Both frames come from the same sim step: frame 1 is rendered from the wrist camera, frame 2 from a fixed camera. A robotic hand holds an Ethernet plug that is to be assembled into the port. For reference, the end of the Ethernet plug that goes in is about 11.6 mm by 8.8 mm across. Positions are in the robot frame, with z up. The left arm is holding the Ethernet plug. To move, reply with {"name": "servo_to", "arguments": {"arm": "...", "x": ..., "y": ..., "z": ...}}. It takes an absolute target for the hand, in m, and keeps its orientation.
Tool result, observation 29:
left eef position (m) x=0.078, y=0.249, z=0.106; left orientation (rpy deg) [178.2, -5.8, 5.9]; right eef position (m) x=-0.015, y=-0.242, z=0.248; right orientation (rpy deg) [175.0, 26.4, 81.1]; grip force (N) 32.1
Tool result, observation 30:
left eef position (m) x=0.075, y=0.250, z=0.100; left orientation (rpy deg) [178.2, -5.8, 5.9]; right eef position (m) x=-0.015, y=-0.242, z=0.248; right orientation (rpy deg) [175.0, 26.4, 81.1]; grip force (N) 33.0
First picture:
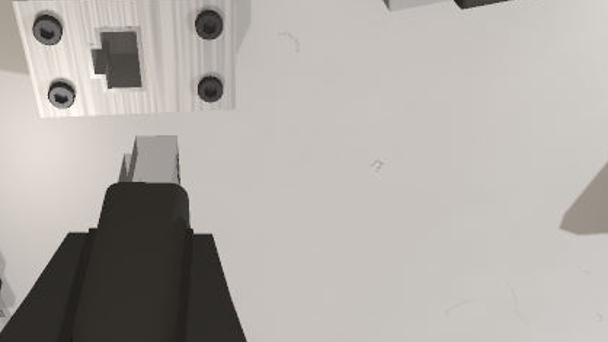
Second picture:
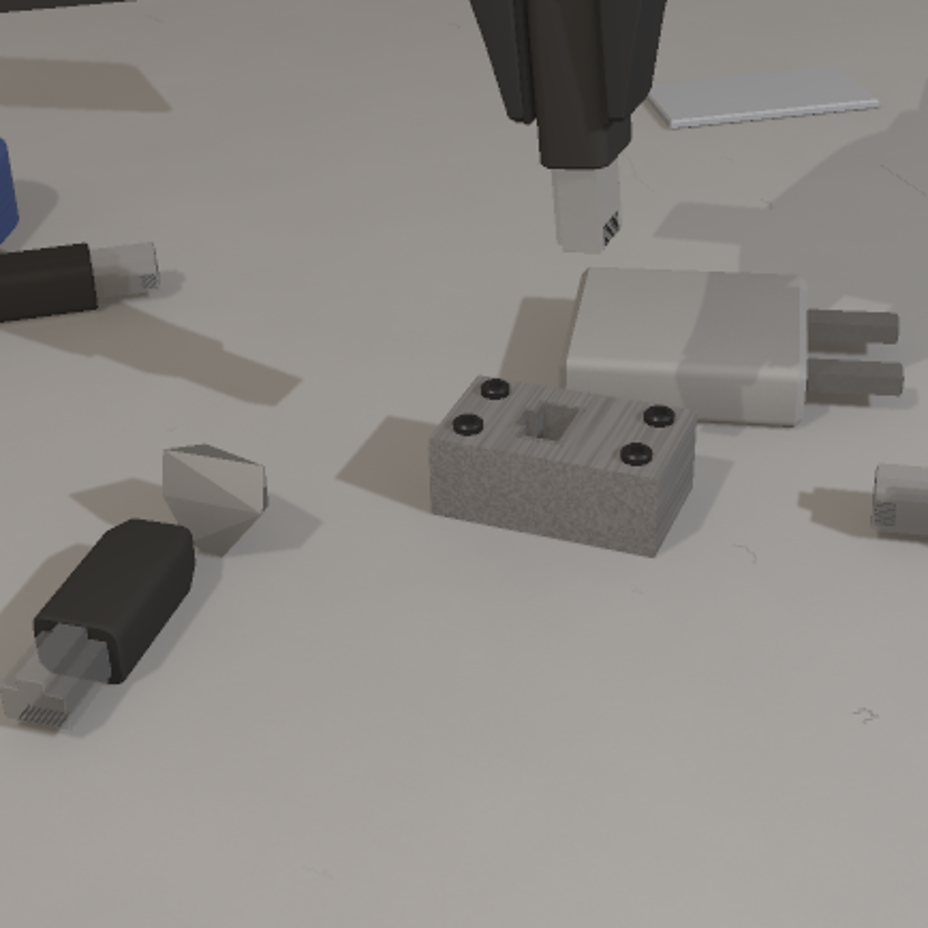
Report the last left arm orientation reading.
[178.2, -5.8, 5.9]
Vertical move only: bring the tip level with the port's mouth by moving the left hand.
{"name": "servo_to", "arguments": {"arm": "left", "x": 0.075, "y": 0.250, "z": 0.064}}
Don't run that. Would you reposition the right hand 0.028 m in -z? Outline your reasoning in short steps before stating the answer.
Now at x=-0.015, y=-0.242, z=0.248
Move by x=0.000, y=0.000, z=-0.028
x: -0.015 + 0.000 = -0.015
y: -0.242 + 0.000 = -0.242
z: 0.248 - 0.028 = 0.220
Answer: {"name": "servo_to", "arguments": {"arm": "right", "x": -0.015, "y": -0.242, "z": 0.220}}
